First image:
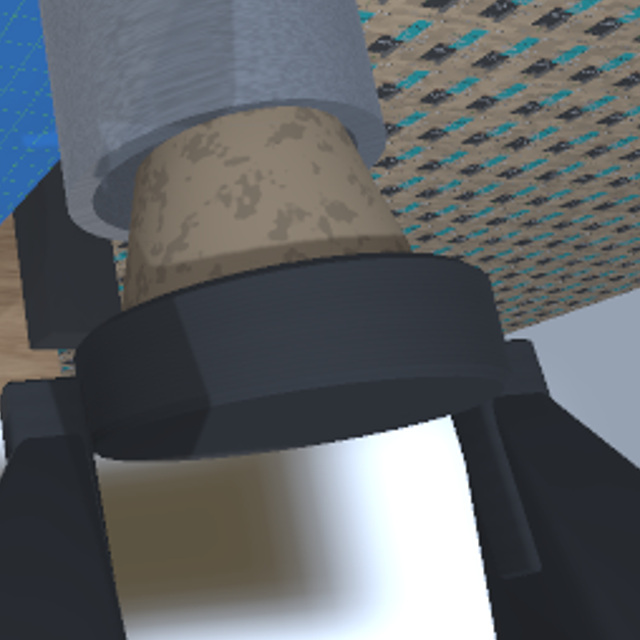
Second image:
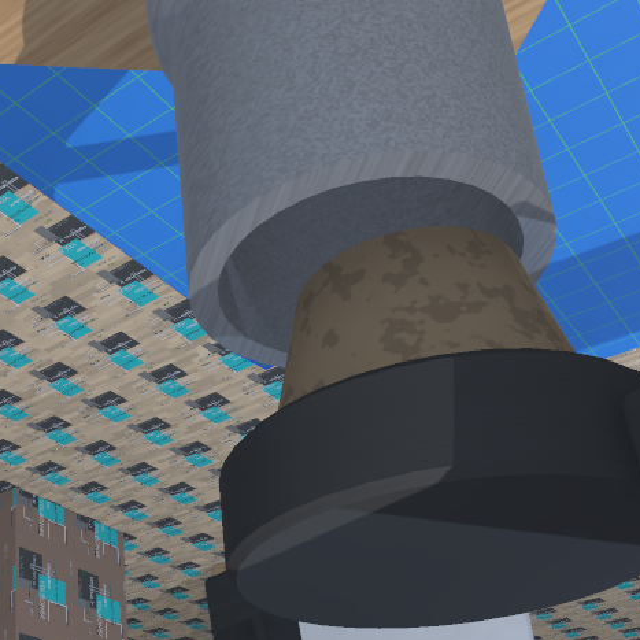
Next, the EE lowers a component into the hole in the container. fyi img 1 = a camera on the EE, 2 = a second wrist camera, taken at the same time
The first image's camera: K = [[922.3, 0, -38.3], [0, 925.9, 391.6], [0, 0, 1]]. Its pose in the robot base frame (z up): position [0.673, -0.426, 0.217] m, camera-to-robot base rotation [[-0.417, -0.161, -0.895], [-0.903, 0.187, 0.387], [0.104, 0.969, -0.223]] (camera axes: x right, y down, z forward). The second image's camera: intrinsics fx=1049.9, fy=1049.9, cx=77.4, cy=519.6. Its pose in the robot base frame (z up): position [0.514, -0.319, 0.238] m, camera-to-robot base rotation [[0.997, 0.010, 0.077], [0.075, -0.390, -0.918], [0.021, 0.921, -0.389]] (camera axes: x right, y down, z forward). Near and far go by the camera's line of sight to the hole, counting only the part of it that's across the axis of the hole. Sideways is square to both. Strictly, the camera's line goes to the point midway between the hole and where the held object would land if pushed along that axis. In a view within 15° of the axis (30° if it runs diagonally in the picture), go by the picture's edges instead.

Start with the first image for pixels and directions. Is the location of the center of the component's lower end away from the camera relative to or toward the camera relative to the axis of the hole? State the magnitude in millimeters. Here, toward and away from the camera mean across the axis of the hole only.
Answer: Toward, 5.9 mm
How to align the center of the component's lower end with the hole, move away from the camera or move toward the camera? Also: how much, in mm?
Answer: Away, 5.9 mm
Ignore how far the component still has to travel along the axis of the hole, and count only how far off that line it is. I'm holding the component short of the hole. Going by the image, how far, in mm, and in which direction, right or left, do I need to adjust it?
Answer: 2.4 mm, left
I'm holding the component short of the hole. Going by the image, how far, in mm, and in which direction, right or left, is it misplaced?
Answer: 2.4 mm, right
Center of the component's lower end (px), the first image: (237, 160)
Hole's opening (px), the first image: (220, 182)
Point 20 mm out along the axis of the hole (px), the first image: (247, 329)
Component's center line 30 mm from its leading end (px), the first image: (281, 396)
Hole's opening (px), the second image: (365, 278)
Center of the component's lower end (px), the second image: (405, 295)
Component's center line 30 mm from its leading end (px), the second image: (445, 533)
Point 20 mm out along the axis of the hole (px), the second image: (389, 434)
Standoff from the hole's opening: 0.1 mm
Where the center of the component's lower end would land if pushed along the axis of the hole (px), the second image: (405, 294)
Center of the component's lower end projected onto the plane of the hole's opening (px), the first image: (236, 159)
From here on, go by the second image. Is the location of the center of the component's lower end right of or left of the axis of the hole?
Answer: Right
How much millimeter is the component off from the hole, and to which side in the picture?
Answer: 4.0 mm to the right
